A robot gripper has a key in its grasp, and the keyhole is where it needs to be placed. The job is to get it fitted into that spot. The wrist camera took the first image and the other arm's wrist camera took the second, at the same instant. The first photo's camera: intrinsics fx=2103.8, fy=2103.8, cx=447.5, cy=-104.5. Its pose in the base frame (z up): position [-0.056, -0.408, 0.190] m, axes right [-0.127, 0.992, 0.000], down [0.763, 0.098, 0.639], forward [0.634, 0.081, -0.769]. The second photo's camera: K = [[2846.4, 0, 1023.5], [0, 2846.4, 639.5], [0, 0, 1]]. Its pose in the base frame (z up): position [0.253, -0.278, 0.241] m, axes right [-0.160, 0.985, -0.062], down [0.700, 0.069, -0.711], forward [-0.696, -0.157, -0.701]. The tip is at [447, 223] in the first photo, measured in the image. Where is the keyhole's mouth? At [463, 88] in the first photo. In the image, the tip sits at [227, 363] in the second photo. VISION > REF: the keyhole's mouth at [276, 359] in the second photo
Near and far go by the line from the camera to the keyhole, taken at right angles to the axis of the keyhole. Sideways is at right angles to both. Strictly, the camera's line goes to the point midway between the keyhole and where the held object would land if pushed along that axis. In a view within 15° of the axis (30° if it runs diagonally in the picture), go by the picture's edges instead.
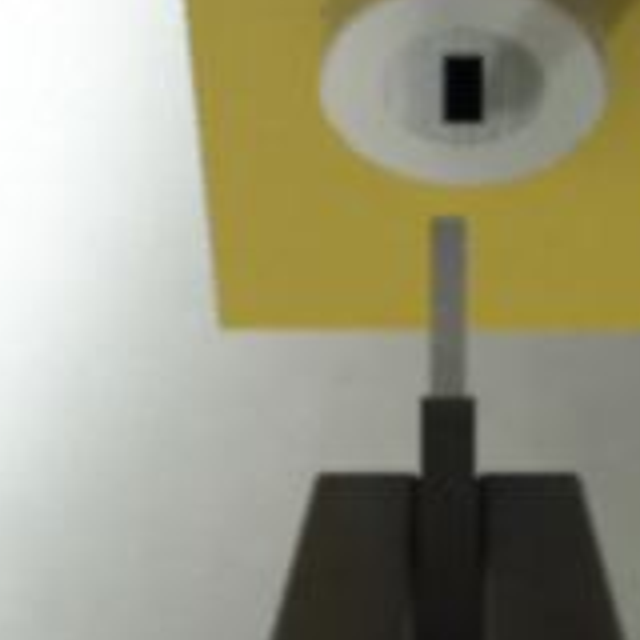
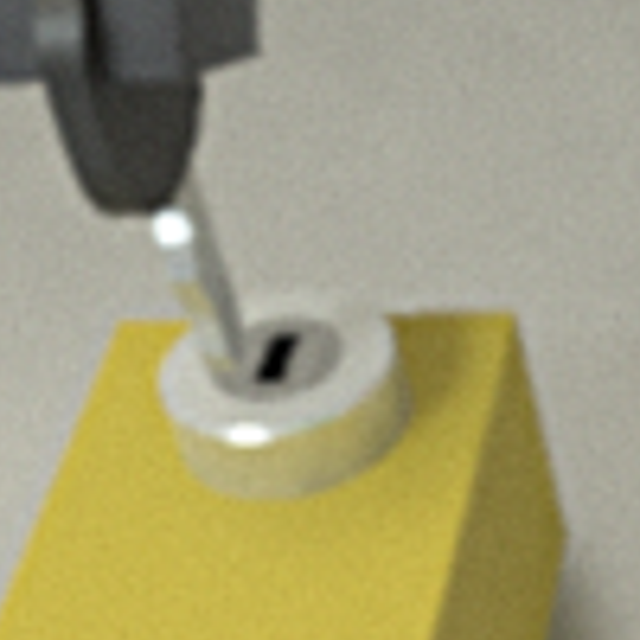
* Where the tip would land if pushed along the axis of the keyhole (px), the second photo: [244, 416]
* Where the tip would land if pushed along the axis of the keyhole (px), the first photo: [447, 163]
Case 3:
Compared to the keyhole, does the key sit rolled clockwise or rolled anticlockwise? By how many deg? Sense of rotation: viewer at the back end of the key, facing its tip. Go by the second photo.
0 deg
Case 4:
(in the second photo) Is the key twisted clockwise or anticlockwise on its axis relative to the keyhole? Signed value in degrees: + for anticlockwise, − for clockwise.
0
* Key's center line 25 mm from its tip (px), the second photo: [151, 135]
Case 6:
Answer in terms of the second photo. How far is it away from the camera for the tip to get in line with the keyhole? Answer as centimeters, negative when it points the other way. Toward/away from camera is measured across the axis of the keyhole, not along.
0.72
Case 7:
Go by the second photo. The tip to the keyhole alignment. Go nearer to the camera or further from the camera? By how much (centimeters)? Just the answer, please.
Further, 0.72 cm
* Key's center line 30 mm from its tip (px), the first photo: [447, 566]
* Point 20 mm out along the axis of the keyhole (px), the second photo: [222, 186]
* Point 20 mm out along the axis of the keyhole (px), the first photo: [464, 292]
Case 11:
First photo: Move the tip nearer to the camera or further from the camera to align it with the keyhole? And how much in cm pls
Nearer, 0.84 cm
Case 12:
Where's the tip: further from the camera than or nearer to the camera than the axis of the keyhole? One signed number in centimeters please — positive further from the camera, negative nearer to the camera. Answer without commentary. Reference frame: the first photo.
0.84
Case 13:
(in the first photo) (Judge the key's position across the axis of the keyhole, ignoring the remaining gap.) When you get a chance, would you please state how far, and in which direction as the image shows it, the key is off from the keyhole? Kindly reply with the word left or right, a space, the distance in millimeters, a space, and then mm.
left 1.2 mm
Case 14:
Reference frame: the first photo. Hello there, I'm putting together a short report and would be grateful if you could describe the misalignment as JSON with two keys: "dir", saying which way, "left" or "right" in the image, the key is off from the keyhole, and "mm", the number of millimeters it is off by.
{"dir": "left", "mm": 1.2}
